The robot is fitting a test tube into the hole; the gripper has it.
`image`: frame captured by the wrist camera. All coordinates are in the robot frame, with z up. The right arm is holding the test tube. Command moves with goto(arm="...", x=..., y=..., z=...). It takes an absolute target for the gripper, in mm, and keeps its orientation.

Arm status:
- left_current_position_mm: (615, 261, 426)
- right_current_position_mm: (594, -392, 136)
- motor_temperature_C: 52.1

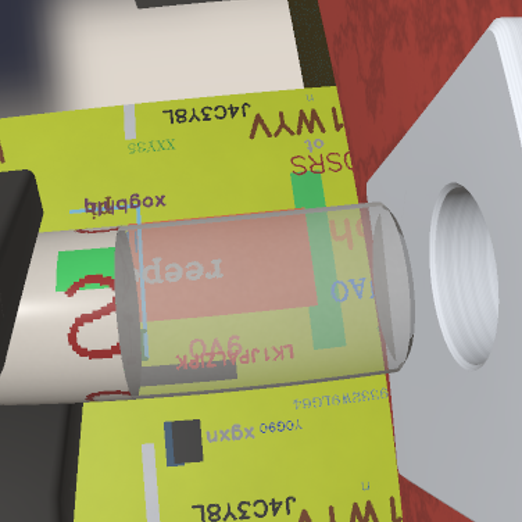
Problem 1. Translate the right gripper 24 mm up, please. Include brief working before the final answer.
Now at (594, -392, 136)
Move by (0, 0, 24)
x: 594 + 0 = 594
y: -392 + 0 = -392
z: 136 + 24 = 160
So: goto(arm="right", x=594, y=-392, z=160)
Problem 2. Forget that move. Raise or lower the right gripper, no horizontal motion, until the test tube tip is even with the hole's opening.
goto(arm="right", x=594, y=-392, z=125)
